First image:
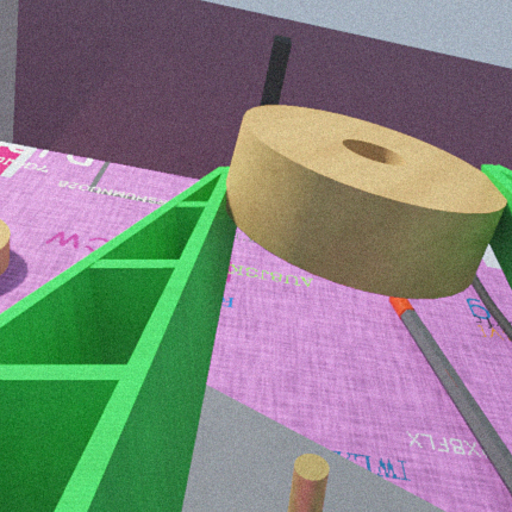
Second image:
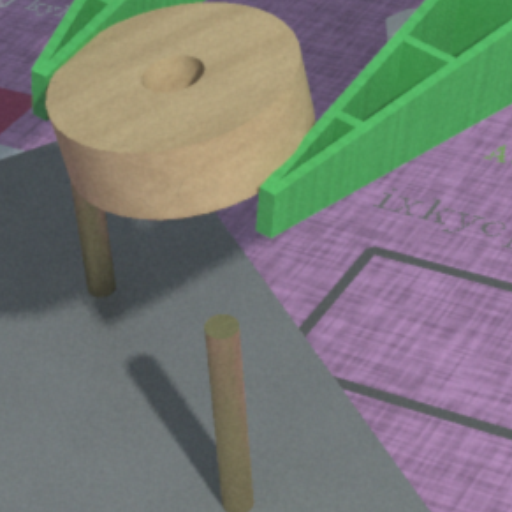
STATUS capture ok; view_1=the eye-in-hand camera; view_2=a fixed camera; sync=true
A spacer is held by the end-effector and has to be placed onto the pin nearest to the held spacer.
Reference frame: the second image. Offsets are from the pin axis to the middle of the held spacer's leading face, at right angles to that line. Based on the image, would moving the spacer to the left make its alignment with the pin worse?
Yes

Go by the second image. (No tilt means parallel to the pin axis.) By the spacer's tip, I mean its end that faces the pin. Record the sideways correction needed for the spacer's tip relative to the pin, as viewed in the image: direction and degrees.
Left, 8°

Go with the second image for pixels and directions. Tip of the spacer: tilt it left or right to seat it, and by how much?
Left by 8°

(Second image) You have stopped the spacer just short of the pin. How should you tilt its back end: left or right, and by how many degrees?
Right, 8°

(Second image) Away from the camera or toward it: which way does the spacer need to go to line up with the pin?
away

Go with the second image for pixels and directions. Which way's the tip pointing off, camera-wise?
Toward the camera.

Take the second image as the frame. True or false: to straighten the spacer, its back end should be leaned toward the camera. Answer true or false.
true
